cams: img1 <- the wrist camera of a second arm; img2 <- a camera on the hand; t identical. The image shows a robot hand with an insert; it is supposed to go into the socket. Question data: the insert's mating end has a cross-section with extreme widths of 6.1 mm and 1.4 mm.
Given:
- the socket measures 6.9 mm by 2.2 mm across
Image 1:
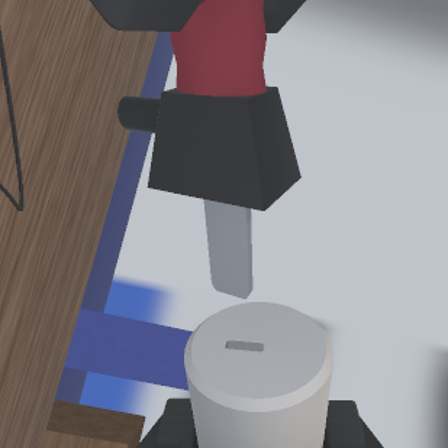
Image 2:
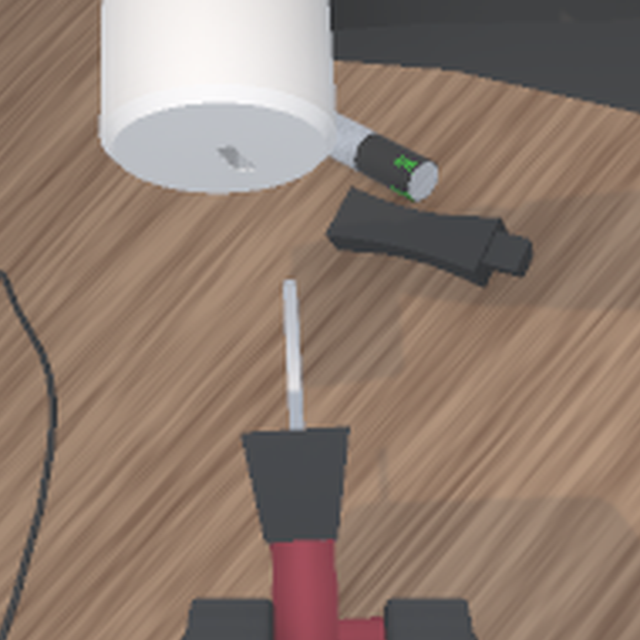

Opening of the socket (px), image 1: [244, 345]
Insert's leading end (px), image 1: [232, 292]
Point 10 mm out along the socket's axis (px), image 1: [242, 301]
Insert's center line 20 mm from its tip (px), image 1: [224, 156]
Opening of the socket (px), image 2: [235, 159]
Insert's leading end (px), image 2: [290, 286]
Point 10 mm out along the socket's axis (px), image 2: [238, 240]
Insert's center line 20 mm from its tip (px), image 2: [299, 470]
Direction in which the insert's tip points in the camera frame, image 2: [-0.06, -0.95, 0.29]
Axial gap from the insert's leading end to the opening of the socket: 16.3 mm
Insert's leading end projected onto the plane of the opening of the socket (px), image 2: [284, 150]
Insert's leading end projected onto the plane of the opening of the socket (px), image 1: [237, 370]
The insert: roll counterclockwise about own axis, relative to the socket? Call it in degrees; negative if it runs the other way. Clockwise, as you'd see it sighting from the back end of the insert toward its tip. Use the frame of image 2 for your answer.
-18
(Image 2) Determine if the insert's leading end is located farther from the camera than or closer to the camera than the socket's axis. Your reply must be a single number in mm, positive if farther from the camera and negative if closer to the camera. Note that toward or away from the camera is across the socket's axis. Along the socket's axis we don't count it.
-2.0
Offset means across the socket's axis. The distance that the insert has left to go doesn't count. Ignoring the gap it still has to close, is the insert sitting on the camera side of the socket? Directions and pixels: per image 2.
Yes
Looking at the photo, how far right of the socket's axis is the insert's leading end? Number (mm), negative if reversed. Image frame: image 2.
5.6
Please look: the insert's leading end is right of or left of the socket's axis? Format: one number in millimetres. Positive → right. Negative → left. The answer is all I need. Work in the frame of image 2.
5.6
